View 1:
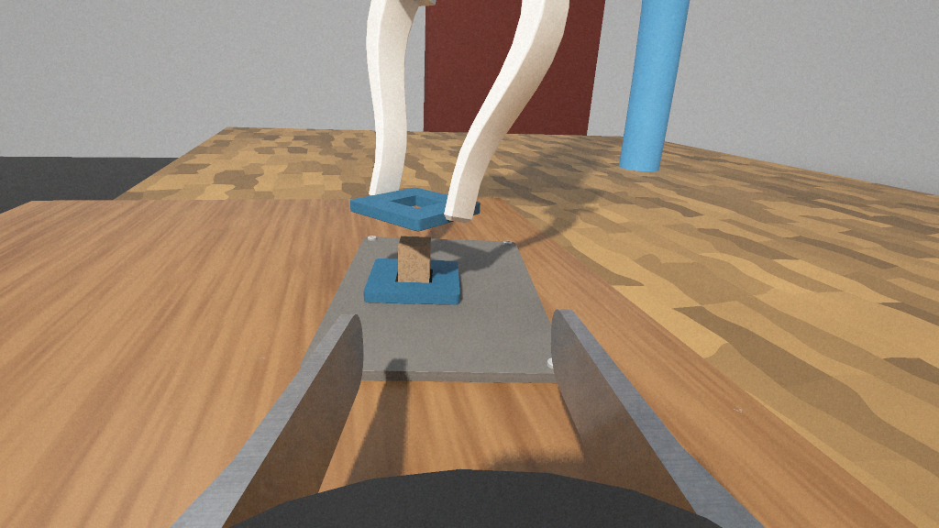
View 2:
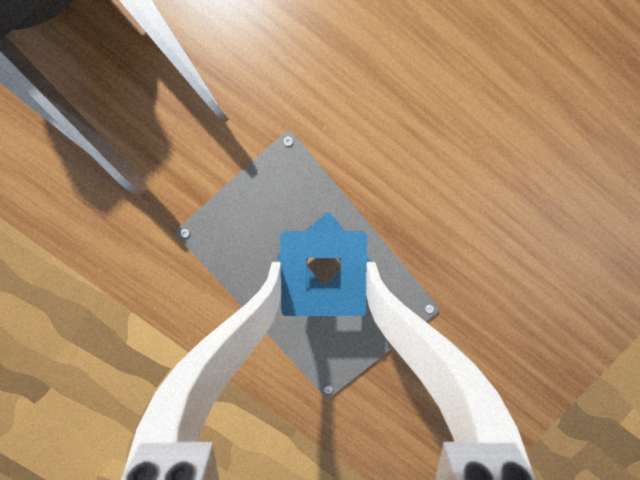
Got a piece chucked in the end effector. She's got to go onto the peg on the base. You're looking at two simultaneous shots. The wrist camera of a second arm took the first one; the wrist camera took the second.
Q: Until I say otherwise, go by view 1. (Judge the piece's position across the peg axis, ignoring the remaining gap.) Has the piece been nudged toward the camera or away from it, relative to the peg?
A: Toward it

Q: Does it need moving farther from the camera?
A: Yes.
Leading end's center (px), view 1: (416, 212)
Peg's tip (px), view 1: (415, 241)
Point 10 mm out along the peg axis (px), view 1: (415, 221)
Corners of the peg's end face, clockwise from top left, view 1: (400, 236), (430, 237), (430, 246), (398, 245)
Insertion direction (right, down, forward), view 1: [-0.05, 0.93, 0.36]
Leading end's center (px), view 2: (323, 272)
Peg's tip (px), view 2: (325, 267)
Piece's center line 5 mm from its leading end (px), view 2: (323, 274)
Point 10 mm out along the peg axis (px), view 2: (325, 271)
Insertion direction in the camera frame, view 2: [0.00, -0.14, 0.99]
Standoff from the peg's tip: 14.6 mm
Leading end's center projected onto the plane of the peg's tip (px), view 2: (323, 266)
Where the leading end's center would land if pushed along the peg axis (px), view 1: (415, 242)

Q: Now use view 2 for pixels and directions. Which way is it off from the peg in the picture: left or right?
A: Left
